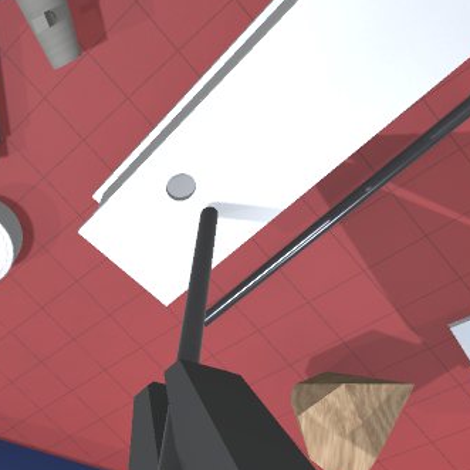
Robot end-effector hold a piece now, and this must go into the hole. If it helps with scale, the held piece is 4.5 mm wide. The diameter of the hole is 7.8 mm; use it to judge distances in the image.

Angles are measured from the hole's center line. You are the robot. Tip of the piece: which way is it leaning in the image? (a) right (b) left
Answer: a
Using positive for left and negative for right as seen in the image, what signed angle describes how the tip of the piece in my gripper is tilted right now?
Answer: -4°
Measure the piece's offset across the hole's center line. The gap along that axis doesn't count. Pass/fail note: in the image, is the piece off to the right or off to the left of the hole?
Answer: Off to the right
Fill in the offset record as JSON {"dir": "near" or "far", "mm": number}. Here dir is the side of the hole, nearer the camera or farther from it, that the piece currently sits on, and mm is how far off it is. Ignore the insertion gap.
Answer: {"dir": "far", "mm": 6.9}
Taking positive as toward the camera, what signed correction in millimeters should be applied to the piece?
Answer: +6.9 mm
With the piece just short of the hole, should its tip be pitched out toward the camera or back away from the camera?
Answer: Back away from the camera
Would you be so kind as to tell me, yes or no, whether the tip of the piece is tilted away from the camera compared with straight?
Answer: No
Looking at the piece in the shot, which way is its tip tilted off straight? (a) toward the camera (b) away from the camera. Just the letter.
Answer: a
